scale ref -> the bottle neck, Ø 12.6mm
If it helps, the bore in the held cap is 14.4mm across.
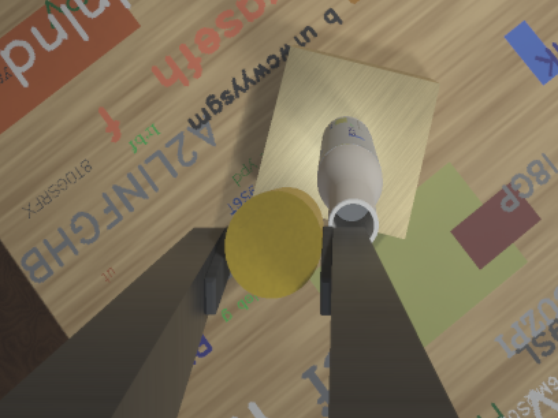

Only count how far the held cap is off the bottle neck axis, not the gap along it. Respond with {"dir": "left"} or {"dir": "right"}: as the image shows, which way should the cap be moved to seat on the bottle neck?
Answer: {"dir": "right"}
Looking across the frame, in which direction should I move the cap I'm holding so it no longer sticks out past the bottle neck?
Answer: To the right.
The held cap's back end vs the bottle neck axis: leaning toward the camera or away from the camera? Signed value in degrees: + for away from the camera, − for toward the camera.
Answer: -15
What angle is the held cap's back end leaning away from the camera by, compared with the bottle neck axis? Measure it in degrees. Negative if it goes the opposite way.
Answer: -15
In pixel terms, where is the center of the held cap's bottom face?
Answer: (286, 227)
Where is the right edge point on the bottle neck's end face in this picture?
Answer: (378, 227)
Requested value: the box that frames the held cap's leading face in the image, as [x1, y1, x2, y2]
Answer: [248, 187, 323, 268]
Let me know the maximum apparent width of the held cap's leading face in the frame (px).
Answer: 82 px
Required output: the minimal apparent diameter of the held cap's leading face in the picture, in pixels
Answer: 74 px
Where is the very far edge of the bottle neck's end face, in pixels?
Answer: (351, 251)
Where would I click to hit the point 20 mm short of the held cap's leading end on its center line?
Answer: (278, 236)
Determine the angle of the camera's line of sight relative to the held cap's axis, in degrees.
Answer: 6 degrees
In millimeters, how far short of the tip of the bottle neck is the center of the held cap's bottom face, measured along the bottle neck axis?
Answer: 6.3 mm
